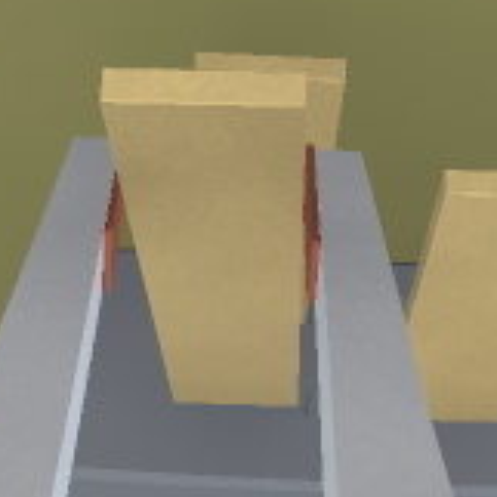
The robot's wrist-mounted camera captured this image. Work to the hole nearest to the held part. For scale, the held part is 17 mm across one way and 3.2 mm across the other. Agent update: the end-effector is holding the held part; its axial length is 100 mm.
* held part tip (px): [236, 393]
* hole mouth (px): [242, 396]
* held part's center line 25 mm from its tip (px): [230, 342]
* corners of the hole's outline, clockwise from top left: [175, 376], [309, 383], [309, 415], [173, 408]
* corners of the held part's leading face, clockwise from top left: [175, 380], [298, 384], [297, 406], [174, 402]
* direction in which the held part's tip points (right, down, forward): [0.10, 0.51, 0.85]
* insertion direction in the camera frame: [0.03, 0.64, 0.77]
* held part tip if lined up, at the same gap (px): [242, 390]
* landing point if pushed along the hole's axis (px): [235, 398]
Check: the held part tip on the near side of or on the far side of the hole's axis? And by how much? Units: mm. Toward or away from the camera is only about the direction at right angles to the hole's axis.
0.5 mm to the near side
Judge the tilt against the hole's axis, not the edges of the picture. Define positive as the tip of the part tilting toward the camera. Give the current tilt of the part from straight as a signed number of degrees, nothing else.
-10
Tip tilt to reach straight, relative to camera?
10° toward the camera.
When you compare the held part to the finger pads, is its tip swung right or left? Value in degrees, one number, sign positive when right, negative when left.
4
